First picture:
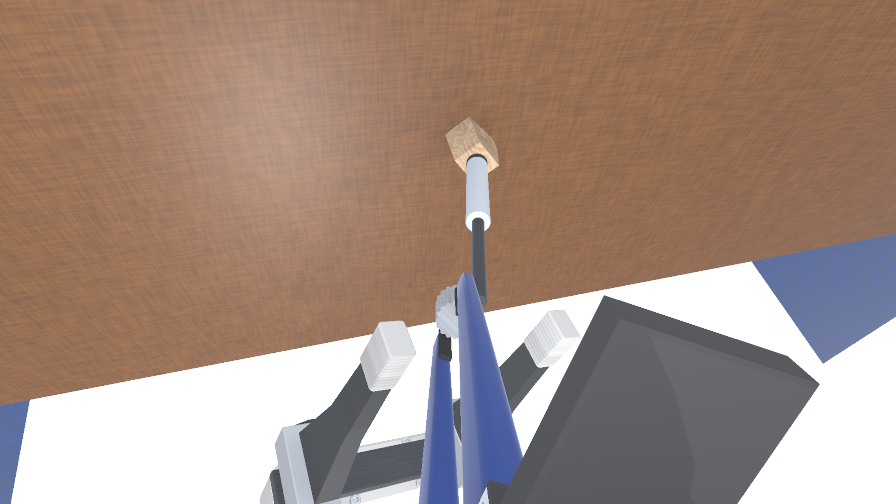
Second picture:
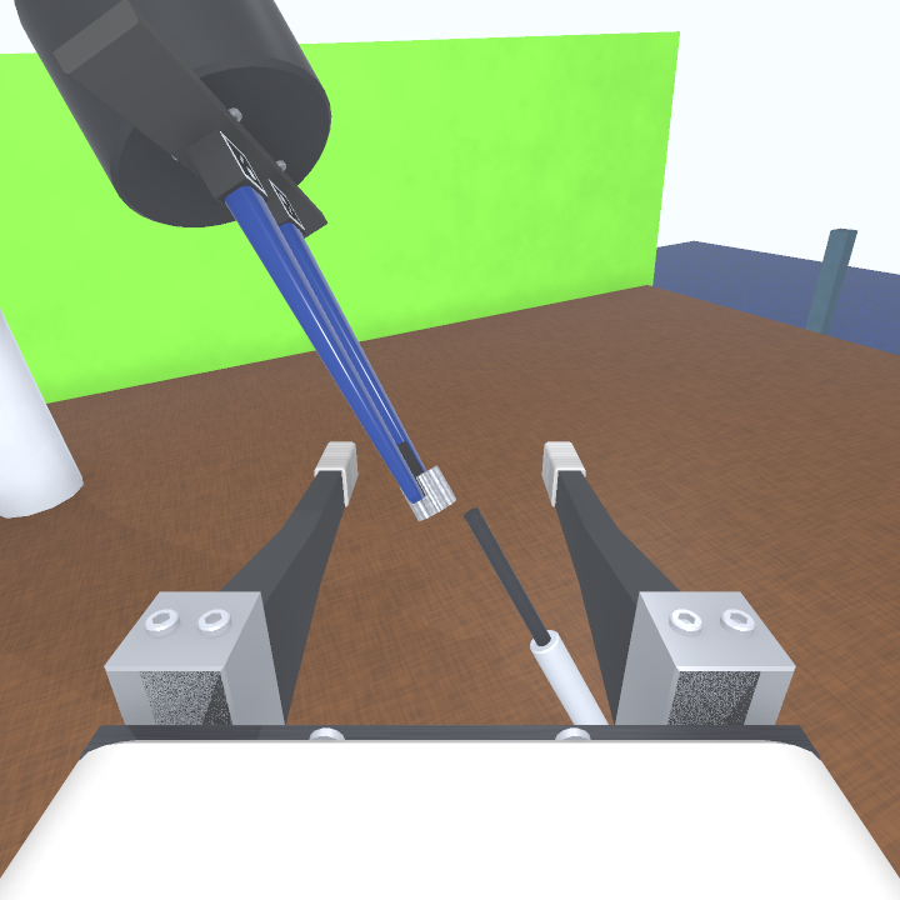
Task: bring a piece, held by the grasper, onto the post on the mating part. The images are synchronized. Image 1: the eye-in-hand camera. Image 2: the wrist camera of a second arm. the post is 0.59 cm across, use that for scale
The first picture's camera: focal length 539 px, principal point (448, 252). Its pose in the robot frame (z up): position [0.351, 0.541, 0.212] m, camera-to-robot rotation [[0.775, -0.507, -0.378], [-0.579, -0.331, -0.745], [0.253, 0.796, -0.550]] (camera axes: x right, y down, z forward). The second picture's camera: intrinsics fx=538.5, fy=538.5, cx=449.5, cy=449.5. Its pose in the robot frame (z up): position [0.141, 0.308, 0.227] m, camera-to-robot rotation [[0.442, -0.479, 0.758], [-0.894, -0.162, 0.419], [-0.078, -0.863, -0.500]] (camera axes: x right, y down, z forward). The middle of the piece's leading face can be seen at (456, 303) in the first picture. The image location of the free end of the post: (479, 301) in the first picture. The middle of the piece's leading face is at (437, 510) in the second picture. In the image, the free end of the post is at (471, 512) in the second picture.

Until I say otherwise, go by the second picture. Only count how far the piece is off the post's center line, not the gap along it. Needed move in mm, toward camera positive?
2 mm

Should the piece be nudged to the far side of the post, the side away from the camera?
No

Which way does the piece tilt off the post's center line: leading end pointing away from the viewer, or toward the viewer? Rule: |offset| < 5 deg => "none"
toward

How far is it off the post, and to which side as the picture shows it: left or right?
9 mm to the left

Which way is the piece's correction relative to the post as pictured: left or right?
Right
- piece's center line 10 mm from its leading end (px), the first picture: (456, 315)
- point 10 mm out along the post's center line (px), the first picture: (480, 318)
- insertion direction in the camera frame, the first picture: [0.04, -0.56, 0.83]
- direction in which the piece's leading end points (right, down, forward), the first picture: [-0.01, -0.35, 0.94]
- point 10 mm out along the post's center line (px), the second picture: (457, 488)
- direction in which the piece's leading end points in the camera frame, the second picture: [0.49, 0.87, 0.01]
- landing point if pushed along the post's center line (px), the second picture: (446, 524)
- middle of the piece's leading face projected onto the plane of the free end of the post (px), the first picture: (456, 293)

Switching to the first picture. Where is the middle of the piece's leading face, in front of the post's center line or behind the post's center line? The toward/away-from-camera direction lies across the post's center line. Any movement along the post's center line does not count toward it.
in front
